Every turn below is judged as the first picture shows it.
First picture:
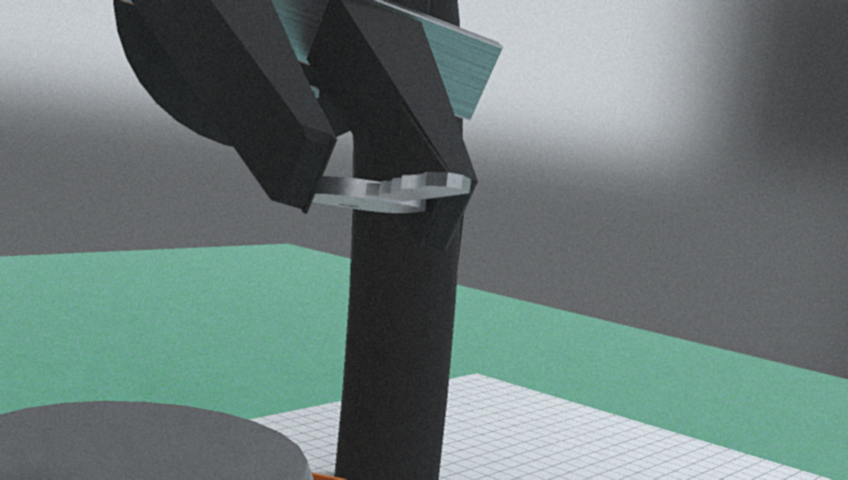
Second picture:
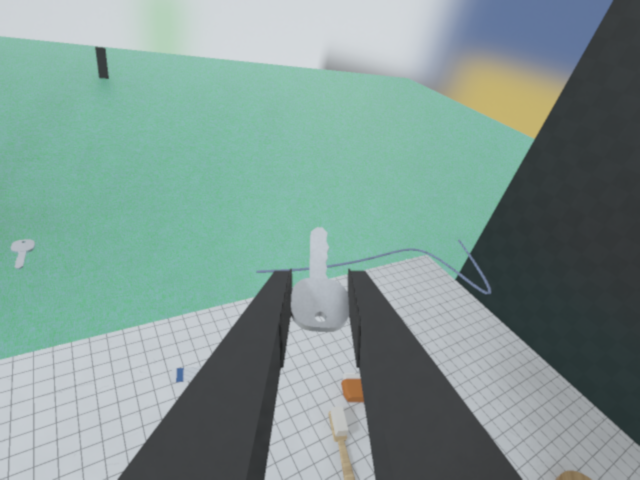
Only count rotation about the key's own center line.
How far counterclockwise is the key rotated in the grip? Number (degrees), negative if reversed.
8
